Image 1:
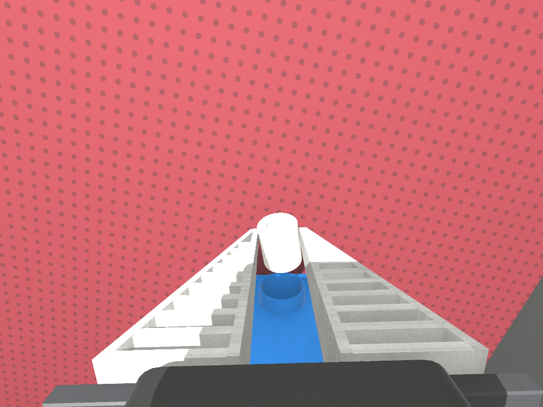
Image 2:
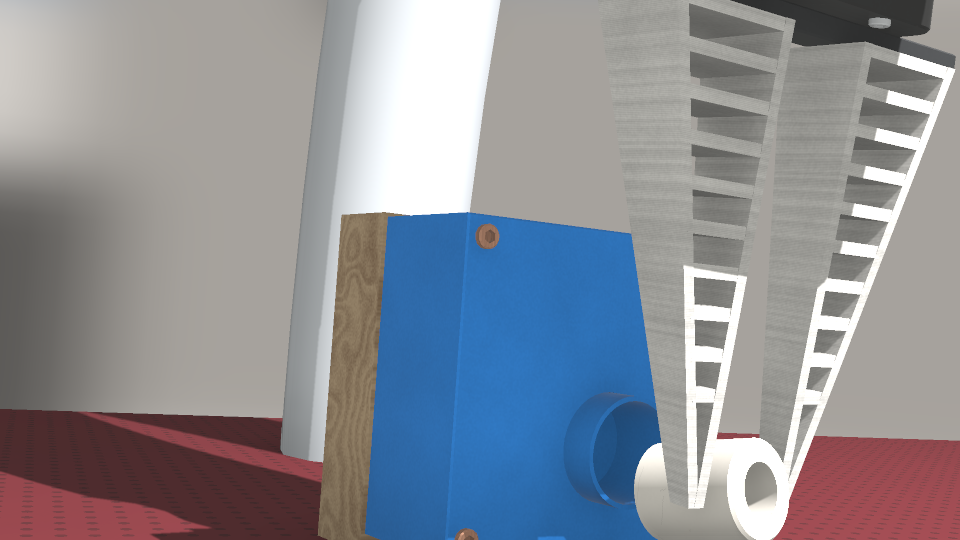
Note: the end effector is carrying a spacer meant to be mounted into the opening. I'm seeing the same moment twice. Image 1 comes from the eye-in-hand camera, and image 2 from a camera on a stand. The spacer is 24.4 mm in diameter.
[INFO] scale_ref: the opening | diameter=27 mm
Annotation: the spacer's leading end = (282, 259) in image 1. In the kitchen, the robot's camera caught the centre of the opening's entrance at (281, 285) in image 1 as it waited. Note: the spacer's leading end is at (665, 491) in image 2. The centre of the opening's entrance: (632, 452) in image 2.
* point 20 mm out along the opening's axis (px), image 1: (281, 258)
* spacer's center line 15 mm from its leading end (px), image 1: (279, 240)
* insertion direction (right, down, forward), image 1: [0.03, 0.93, 0.35]
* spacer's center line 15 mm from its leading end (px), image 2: (714, 491)
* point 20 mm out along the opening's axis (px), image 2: (687, 463)
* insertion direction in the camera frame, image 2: [-0.58, -0.01, 0.82]
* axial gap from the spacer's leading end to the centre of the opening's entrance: 14.3 mm
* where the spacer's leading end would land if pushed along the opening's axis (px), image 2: (627, 482)
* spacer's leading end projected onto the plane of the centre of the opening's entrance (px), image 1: (283, 278)
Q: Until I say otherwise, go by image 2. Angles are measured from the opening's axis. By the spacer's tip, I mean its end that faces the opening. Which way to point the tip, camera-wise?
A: Away from the camera.
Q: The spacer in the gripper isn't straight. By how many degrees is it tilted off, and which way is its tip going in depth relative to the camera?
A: 4.9°, tip toward the camera
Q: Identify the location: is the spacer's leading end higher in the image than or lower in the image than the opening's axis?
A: lower
